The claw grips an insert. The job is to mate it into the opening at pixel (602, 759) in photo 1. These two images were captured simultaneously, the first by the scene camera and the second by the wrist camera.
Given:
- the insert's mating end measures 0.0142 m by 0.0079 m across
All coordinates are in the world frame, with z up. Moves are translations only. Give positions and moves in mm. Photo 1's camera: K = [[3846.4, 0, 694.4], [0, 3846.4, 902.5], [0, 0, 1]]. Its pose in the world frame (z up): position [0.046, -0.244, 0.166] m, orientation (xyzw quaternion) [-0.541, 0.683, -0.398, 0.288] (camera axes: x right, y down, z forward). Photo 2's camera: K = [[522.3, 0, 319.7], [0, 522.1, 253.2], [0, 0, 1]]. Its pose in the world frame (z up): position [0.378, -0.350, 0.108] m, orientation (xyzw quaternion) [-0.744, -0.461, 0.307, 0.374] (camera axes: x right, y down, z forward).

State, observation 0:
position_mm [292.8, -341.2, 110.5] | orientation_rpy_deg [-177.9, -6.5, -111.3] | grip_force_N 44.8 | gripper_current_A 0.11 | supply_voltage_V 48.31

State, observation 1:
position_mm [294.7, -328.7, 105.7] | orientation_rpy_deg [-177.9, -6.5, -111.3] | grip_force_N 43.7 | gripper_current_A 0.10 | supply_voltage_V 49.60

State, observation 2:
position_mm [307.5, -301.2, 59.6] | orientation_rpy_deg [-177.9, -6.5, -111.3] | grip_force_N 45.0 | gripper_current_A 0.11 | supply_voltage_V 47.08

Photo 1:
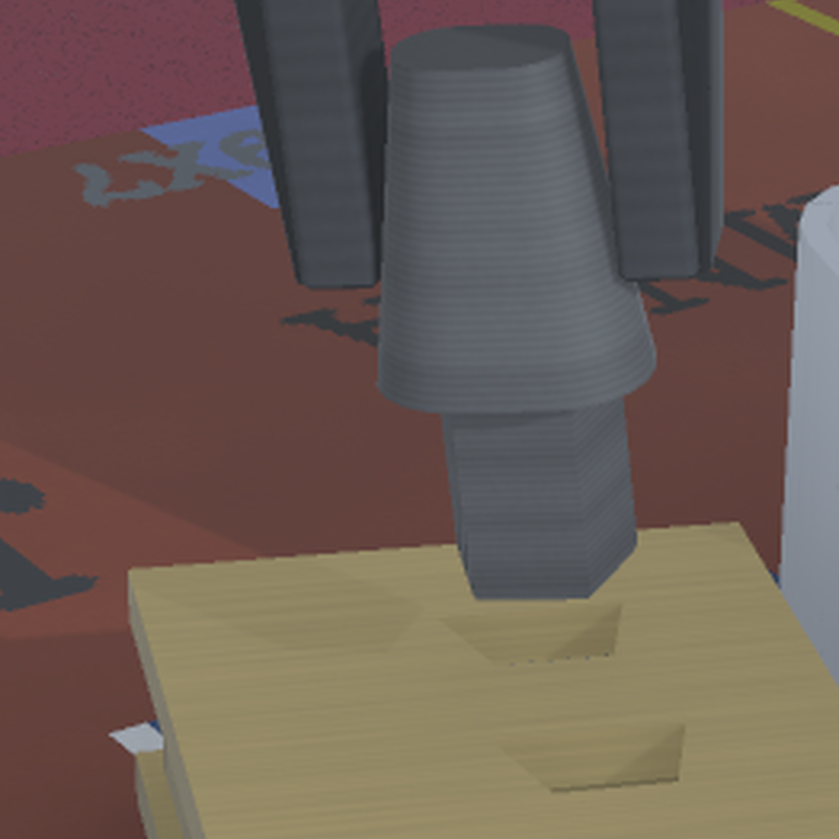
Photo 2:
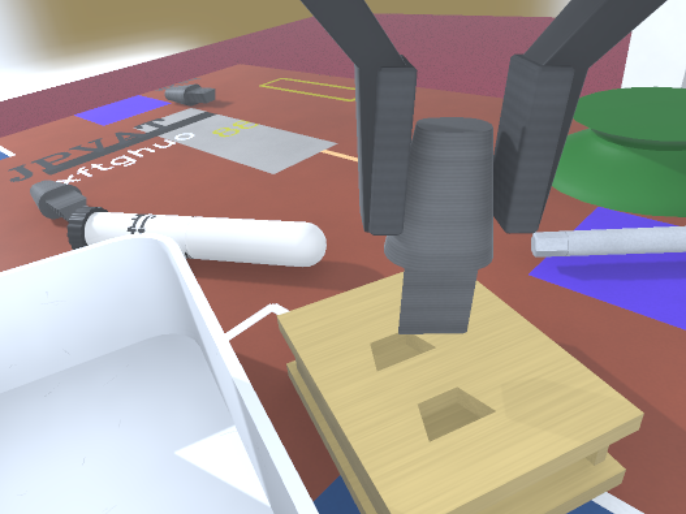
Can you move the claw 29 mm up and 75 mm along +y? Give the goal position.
[307.5, -226.2, 88.6]
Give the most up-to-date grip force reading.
45.0 N
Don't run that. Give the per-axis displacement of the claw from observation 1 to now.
[12.8, 27.5, -46.1]
